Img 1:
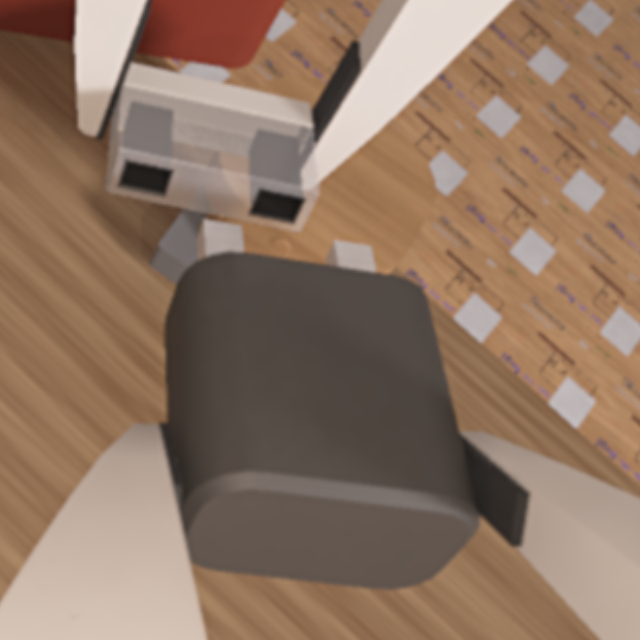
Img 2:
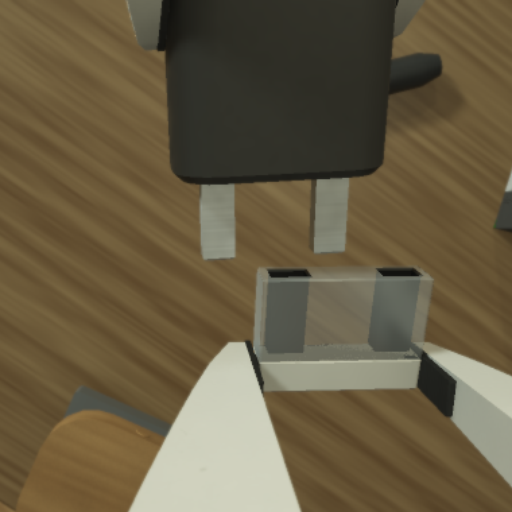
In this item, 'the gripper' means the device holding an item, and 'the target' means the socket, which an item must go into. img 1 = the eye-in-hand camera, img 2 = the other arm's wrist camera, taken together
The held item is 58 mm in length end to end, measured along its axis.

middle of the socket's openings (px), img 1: [211, 192]
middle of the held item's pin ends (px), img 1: [283, 240]
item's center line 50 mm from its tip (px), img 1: [316, 490]
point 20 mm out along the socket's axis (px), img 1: [212, 279]
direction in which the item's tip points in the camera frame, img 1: [0.02, -0.80, 0.60]
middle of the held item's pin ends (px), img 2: [272, 254]
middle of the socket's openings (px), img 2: [344, 272]
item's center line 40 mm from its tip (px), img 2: [275, 33]
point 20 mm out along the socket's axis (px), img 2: [354, 168]
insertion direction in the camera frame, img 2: [-0.01, 0.91, 0.41]
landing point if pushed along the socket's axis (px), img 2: [271, 266]
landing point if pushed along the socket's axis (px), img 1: [283, 229]

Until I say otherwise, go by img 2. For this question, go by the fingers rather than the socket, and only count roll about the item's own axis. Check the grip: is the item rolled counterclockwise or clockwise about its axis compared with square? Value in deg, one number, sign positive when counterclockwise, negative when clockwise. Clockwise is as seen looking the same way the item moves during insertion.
-10

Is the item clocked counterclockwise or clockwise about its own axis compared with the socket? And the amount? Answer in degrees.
counterclockwise, 1°

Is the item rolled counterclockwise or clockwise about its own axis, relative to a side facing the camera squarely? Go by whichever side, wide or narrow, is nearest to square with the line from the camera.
counterclockwise

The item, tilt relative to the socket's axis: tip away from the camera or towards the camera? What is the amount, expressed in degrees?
away, 1°

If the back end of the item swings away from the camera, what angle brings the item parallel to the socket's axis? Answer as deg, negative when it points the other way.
+1

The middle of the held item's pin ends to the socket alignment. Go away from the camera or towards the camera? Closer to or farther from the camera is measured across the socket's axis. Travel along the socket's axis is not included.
towards

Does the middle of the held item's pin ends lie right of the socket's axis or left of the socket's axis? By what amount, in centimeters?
left, 1.43 cm

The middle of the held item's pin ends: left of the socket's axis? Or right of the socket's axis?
left

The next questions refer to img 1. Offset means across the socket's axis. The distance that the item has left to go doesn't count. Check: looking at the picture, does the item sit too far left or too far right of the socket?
Too far right
